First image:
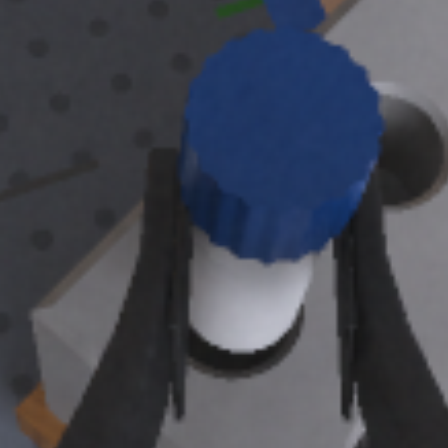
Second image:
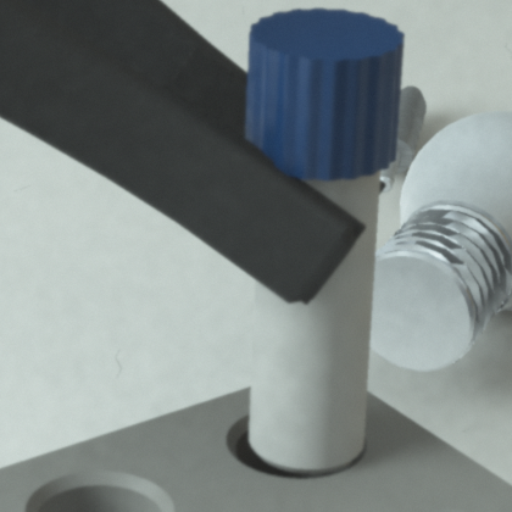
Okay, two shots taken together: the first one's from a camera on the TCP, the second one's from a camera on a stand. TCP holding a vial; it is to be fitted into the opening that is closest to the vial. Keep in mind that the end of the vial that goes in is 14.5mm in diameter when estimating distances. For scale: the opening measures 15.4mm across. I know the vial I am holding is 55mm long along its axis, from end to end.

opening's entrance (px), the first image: x=231, y=307
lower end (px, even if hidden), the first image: x=240, y=296
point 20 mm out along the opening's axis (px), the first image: x=244, y=256
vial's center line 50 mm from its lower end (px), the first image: x=279, y=139
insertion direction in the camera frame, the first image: [-0.09, 0.34, 0.94]
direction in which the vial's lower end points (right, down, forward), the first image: [-0.09, 0.34, 0.94]
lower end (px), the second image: x=306, y=446
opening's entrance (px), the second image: x=296, y=441
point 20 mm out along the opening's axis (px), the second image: x=303, y=300
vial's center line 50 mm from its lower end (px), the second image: x=324, y=75
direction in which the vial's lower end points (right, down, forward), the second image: [-0.03, 0.92, 0.40]
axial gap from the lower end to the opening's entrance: 0.2 mm
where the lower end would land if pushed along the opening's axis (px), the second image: x=305, y=447
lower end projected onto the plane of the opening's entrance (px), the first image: x=240, y=296

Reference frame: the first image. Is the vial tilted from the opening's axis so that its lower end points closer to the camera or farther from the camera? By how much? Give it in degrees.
0°

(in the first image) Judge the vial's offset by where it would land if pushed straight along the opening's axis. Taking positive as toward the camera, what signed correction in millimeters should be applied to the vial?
+1.6 mm

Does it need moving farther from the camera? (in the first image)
No.
